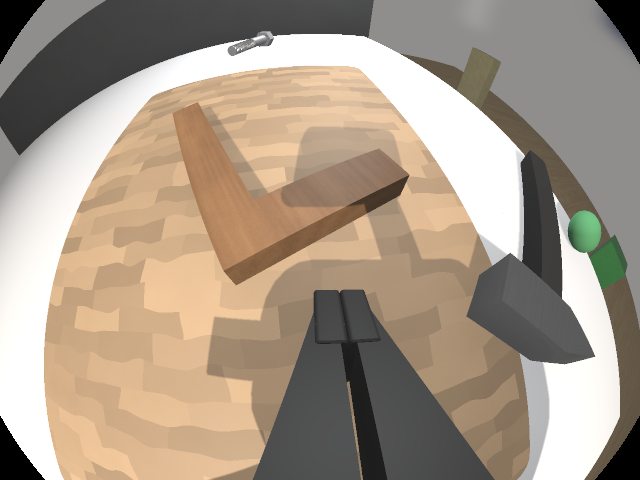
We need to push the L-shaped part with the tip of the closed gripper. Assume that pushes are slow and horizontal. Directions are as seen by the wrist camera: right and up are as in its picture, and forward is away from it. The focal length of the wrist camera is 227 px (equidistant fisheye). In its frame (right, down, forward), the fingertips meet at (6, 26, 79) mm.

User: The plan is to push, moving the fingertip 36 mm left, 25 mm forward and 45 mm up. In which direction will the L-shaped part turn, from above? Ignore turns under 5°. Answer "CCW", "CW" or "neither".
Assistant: neither
